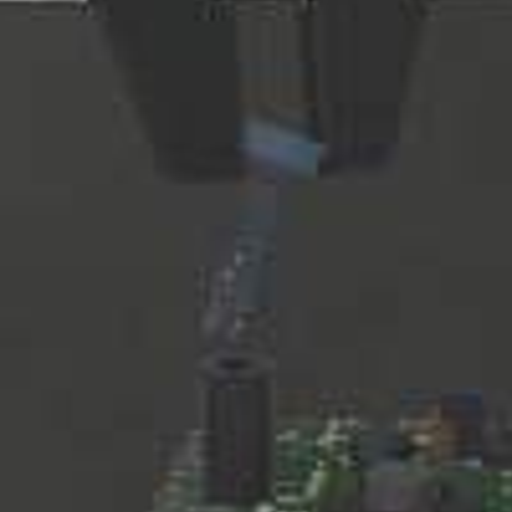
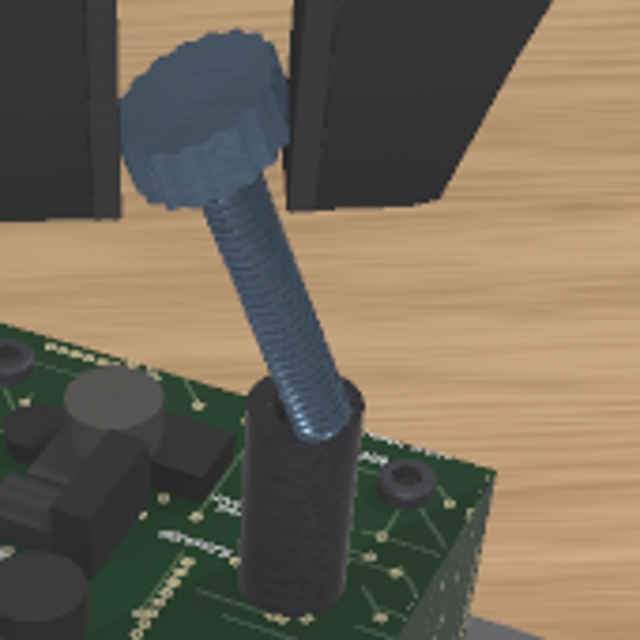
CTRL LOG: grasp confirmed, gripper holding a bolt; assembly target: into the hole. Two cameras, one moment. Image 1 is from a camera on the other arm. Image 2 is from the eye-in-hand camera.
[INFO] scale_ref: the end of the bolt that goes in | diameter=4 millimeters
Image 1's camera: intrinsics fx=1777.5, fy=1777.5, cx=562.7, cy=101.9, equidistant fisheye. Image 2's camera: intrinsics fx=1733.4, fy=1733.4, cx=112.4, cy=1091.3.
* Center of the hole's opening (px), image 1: (236, 364)
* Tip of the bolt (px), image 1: (216, 334)
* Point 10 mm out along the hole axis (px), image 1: (234, 274)
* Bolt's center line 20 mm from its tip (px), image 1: (274, 163)
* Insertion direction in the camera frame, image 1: [-0.02, 0.99, 0.13]
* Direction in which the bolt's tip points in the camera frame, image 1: [-0.32, 0.94, -0.11]
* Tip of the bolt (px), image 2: (323, 420)
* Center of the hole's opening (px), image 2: (305, 404)
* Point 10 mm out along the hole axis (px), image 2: (315, 265)
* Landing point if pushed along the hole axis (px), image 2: (320, 449)
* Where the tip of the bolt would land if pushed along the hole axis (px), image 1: (216, 354)
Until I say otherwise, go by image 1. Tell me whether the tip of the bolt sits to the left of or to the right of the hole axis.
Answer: Left
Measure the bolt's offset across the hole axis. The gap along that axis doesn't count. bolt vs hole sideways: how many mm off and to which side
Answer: 2.1 mm, left
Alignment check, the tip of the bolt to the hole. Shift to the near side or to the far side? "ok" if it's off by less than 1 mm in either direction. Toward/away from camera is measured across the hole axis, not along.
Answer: Near side
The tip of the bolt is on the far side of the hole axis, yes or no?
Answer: Yes
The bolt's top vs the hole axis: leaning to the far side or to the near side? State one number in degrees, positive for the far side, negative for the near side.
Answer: +10
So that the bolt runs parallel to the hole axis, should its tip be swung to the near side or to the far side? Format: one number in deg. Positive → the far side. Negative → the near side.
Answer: +10
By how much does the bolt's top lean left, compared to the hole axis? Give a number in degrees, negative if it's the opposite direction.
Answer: -19
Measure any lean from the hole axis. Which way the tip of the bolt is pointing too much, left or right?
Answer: It points too much to the left.
